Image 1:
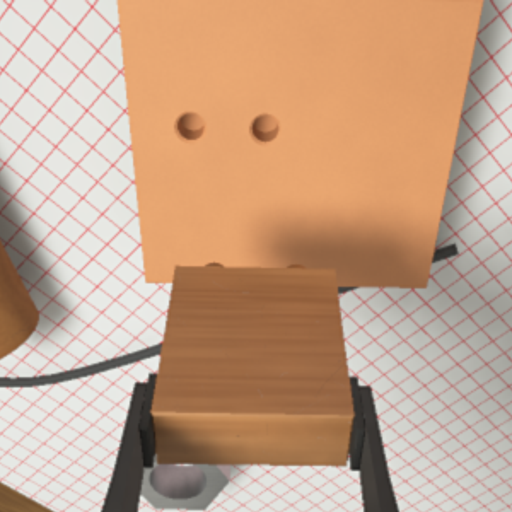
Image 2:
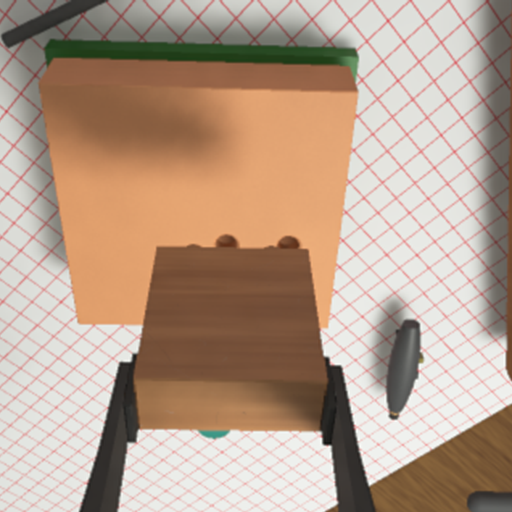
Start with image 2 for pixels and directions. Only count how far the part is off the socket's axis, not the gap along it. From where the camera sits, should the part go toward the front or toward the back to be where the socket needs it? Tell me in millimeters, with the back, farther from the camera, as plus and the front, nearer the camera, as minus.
+21 mm
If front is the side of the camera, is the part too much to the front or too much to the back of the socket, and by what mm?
Too much to the front, 21 mm.
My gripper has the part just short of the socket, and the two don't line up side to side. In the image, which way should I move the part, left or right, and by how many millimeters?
Right, 7 mm
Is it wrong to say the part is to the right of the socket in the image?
Yes
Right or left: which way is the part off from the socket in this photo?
It's off to the left.
